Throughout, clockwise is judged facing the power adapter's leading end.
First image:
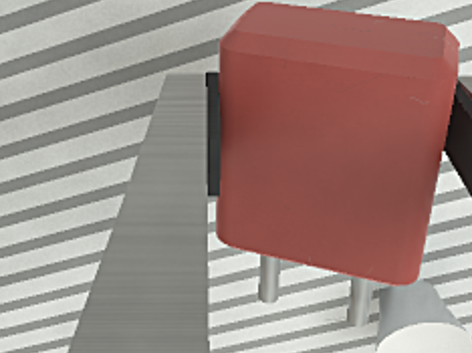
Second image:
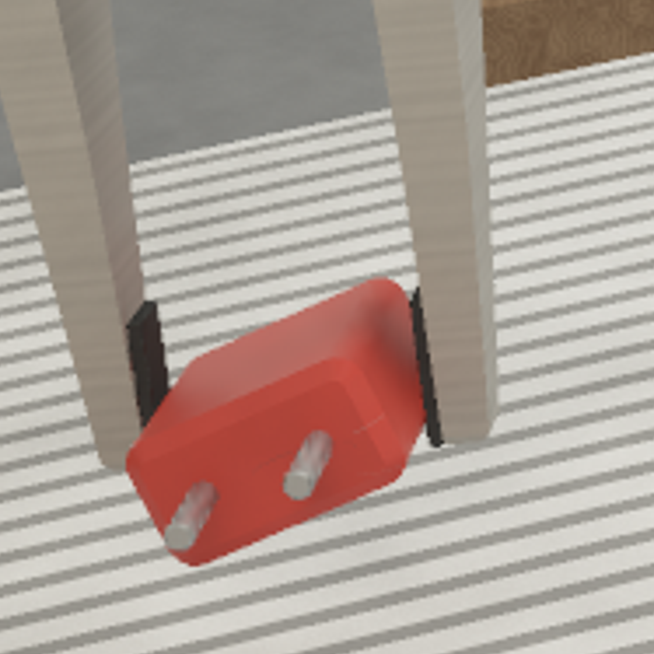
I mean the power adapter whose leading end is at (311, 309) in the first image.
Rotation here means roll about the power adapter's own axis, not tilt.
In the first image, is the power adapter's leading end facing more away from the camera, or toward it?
away
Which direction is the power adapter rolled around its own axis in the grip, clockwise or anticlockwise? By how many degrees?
anticlockwise, 19 degrees
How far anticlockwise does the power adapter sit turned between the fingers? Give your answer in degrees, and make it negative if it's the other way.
+19
